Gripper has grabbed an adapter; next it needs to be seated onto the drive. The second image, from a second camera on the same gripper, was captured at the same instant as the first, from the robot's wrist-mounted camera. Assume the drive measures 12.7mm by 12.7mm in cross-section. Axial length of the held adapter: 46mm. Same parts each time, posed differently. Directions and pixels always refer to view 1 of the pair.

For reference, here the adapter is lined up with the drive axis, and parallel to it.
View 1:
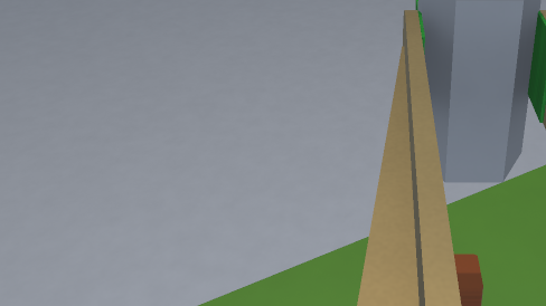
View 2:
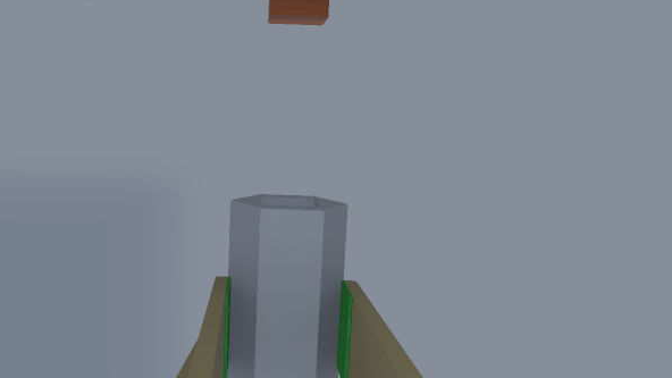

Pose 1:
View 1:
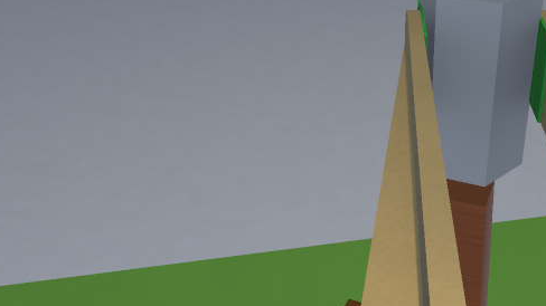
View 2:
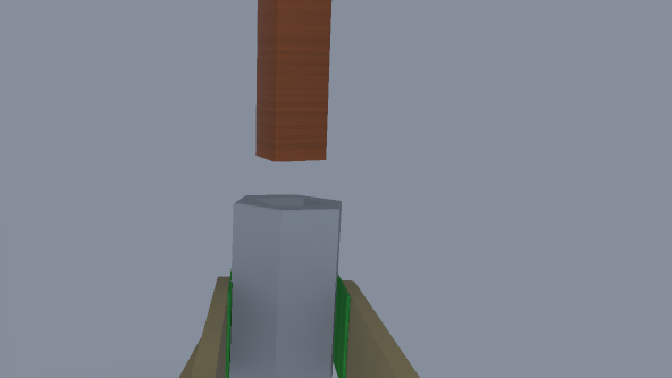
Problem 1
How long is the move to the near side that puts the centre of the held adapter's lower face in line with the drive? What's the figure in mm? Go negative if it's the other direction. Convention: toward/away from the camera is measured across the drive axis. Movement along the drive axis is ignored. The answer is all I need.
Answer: 0.1
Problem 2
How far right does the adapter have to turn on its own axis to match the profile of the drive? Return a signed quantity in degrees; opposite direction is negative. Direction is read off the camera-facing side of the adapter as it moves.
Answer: 0

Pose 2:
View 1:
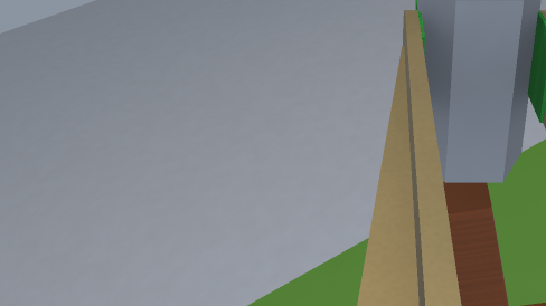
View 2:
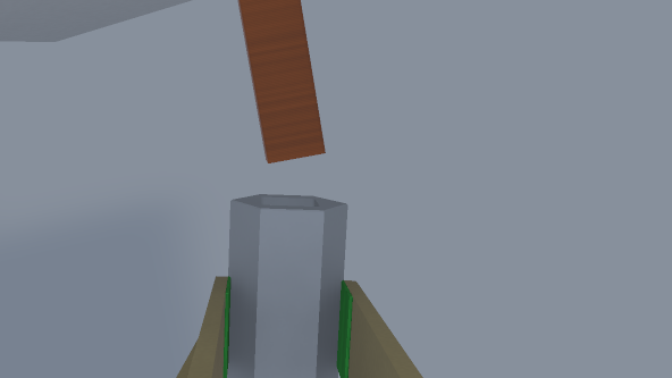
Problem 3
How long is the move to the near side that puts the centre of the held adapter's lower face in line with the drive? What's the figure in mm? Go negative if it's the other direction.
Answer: 3.1
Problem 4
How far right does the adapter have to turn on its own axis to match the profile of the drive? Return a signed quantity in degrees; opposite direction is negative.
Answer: -1

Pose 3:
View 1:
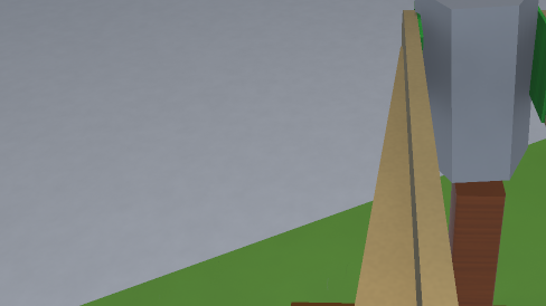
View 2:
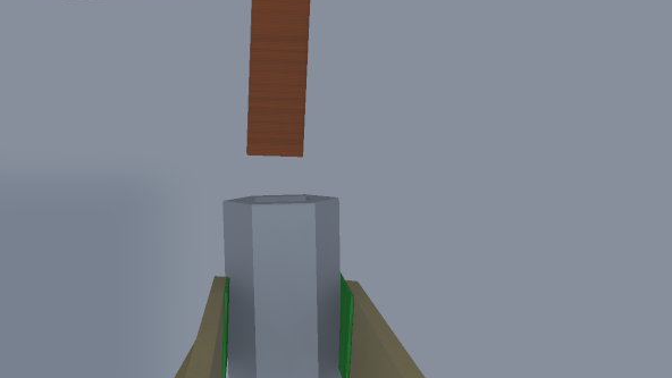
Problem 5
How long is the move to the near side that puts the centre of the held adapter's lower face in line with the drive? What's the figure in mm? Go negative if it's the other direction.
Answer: -1.5
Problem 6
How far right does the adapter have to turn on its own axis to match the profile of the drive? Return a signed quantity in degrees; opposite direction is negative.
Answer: -1

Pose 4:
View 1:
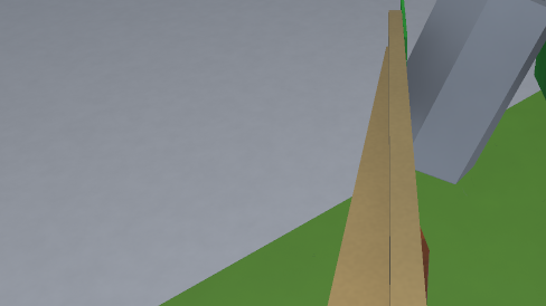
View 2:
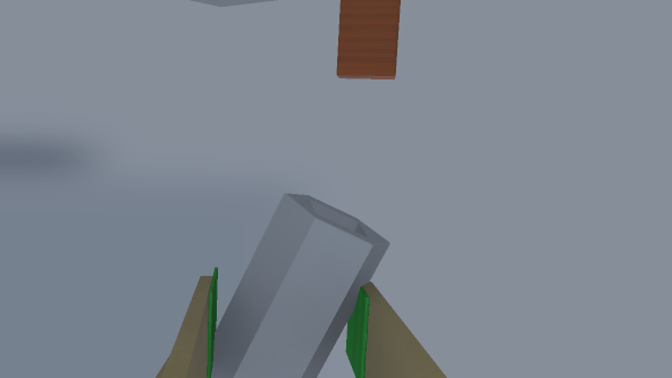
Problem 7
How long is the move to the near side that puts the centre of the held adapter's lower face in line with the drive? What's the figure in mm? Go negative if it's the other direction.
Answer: -1.8
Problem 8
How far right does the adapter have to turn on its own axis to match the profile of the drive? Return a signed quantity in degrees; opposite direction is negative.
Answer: 12

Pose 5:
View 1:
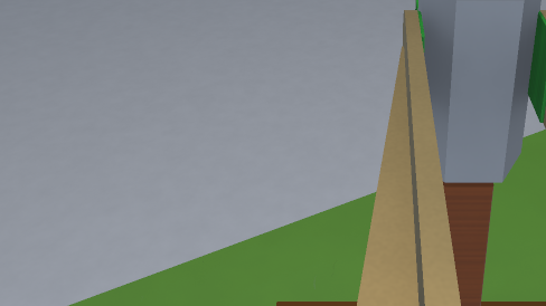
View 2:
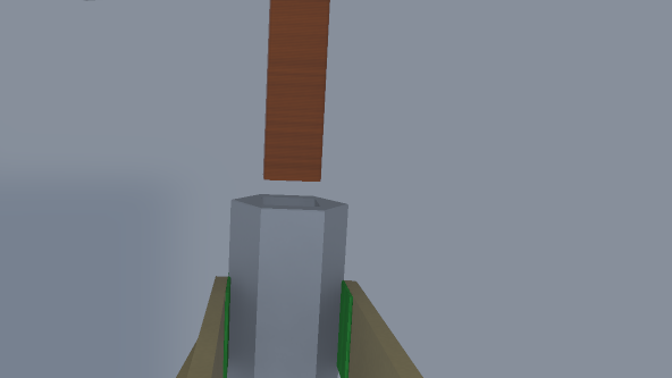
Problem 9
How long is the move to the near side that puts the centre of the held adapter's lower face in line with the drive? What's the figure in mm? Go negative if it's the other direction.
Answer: 0.1
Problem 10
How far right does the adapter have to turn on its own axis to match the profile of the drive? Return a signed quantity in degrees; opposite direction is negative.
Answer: 0
